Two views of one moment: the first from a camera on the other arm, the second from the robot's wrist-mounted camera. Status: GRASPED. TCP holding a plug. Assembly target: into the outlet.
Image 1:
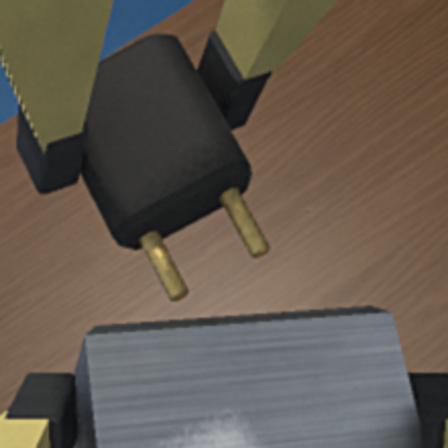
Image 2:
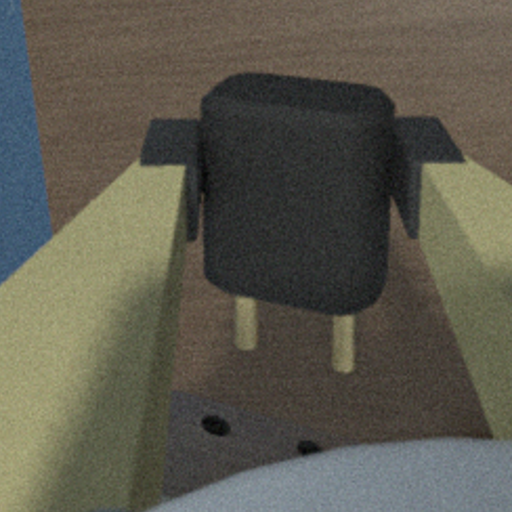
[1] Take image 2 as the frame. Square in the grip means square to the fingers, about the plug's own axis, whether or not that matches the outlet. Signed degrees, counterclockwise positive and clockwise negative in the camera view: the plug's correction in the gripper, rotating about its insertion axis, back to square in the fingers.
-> 22.5°
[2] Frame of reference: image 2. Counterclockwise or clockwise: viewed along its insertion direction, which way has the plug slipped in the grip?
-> It has slipped clockwise in the grip.
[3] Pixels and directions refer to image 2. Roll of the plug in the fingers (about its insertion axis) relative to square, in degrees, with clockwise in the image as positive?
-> 22.5°
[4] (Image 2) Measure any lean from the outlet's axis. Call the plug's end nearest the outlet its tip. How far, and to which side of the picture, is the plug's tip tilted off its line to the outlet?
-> 17.9° to the right
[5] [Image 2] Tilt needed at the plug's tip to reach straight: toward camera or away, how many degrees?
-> Toward, 6.4°
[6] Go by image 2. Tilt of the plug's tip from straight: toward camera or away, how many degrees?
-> Away, 6.4°
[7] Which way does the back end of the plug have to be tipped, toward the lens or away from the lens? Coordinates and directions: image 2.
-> Away from the lens
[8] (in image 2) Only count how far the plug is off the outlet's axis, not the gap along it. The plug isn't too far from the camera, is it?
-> Yes, it is.
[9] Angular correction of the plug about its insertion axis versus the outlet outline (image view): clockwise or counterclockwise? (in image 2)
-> counterclockwise
